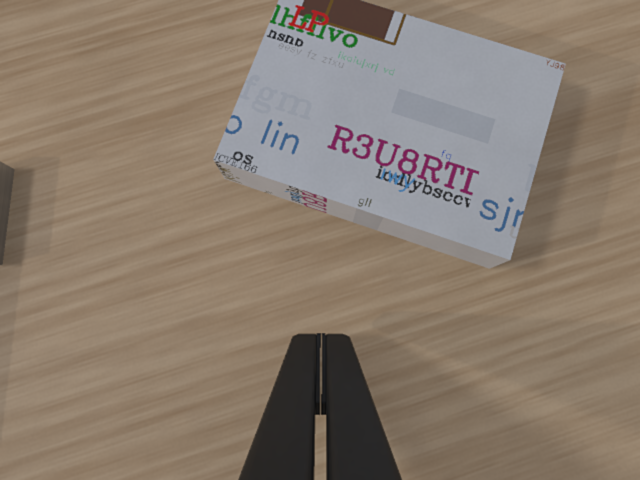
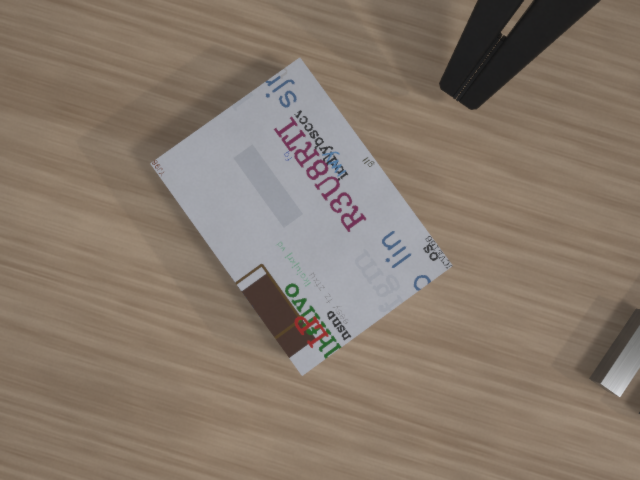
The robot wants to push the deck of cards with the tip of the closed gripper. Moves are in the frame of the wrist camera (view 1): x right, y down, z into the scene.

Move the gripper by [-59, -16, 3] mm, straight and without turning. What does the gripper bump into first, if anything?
Nothing

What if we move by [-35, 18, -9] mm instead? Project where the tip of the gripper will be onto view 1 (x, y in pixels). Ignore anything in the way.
[183, 415]

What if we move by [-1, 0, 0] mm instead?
[317, 338]

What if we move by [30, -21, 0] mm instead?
[431, 261]
